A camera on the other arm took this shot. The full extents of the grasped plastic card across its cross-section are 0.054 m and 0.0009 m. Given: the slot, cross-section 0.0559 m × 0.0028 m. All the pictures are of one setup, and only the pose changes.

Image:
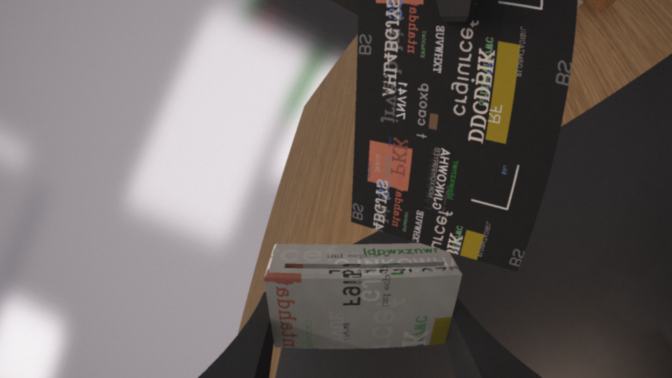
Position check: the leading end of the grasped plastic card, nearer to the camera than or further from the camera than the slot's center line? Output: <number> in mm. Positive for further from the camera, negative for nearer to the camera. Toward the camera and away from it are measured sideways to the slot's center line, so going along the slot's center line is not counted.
-6.7
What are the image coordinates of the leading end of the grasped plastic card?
(431, 246)
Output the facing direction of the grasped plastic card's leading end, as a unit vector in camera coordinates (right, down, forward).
[-0.02, 0.89, 0.45]

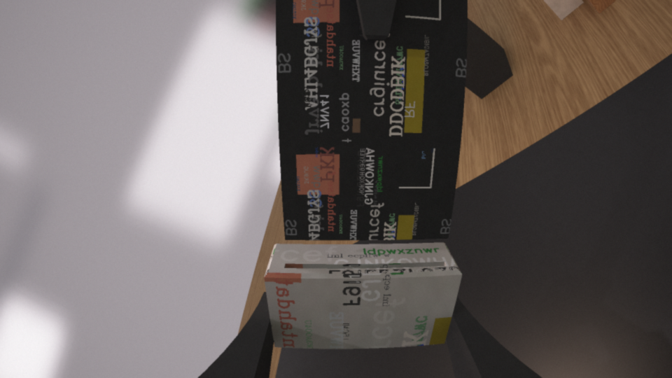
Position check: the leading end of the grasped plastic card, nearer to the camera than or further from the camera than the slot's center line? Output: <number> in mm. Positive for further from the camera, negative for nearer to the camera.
0.0
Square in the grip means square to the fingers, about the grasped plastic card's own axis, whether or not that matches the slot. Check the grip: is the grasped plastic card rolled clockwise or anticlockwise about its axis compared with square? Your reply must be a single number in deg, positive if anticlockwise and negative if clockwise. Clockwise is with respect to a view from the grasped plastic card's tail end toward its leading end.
0
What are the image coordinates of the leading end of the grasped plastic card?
(368, 239)
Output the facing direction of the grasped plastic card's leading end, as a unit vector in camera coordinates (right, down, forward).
[0.00, 0.93, 0.36]

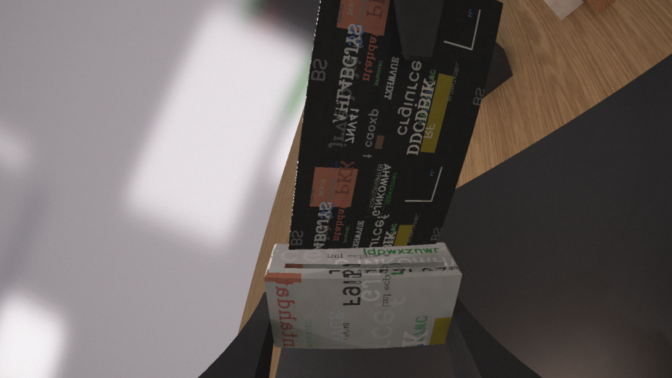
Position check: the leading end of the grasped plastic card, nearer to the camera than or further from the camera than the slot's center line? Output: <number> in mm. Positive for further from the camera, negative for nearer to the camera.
2.5
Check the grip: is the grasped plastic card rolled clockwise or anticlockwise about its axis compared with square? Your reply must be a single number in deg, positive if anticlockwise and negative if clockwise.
15
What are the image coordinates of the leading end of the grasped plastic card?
(368, 247)
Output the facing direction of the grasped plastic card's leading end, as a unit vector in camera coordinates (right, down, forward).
[-0.15, 0.89, 0.44]

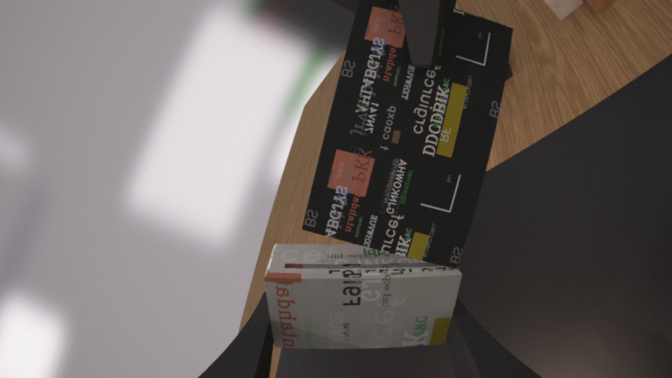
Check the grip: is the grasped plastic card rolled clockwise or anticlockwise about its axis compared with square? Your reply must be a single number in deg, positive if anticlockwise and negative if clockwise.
22
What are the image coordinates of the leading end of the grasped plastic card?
(380, 250)
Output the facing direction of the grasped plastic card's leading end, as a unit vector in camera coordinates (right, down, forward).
[-0.24, 0.96, 0.12]

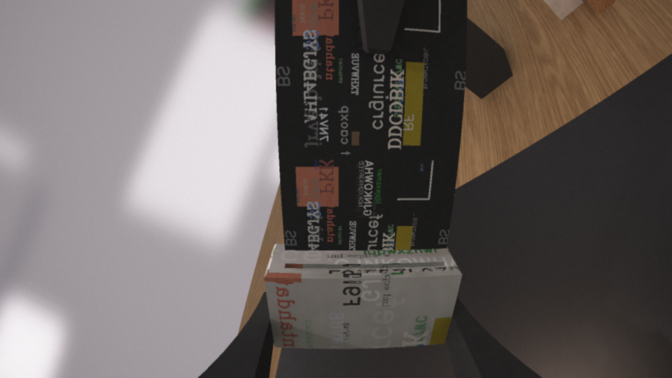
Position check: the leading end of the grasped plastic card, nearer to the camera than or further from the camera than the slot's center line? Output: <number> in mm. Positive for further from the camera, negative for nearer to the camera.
-0.3
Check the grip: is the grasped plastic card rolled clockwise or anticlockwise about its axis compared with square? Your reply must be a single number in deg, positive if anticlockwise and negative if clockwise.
-6
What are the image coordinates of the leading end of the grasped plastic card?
(367, 250)
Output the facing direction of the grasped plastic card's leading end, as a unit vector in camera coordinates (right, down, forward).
[0.00, 0.93, 0.36]

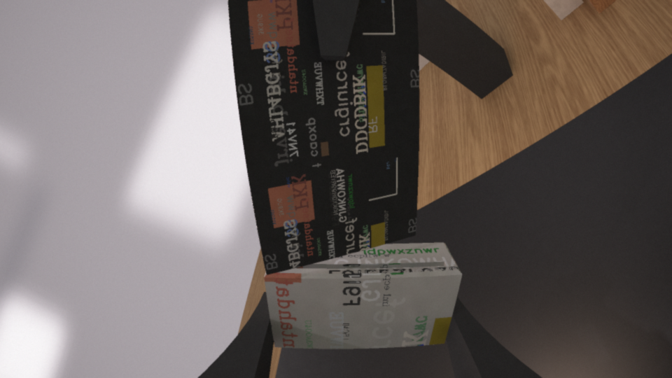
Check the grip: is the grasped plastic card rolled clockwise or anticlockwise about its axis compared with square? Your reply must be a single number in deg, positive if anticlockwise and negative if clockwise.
24
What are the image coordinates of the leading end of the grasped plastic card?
(345, 254)
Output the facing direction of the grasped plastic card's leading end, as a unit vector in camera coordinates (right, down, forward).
[0.06, 0.92, 0.39]

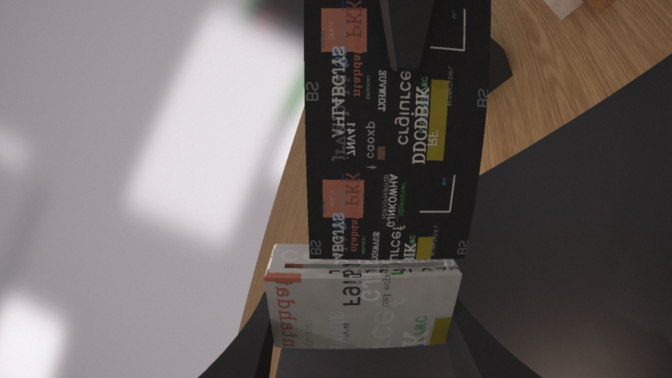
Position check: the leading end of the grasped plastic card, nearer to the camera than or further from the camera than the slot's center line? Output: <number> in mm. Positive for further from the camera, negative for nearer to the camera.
2.0
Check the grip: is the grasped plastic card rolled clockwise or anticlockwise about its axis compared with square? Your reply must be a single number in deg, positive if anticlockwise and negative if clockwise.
-10
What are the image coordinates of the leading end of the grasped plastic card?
(389, 259)
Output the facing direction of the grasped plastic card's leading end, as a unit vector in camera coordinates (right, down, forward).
[0.00, 0.93, 0.36]

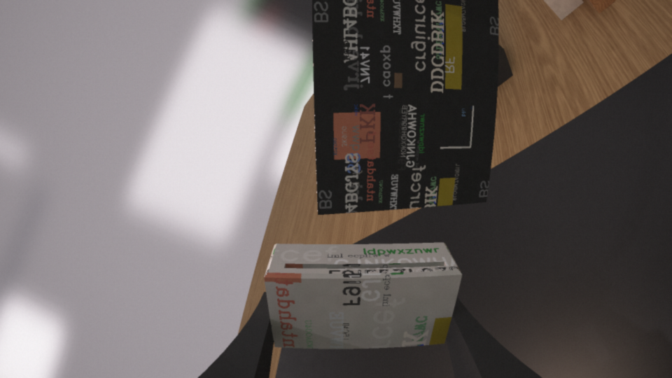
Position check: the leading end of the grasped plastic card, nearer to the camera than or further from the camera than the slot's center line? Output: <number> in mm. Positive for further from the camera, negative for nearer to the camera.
-3.0
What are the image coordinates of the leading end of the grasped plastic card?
(408, 208)
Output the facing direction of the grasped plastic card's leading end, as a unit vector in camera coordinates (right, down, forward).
[0.02, 0.94, 0.34]
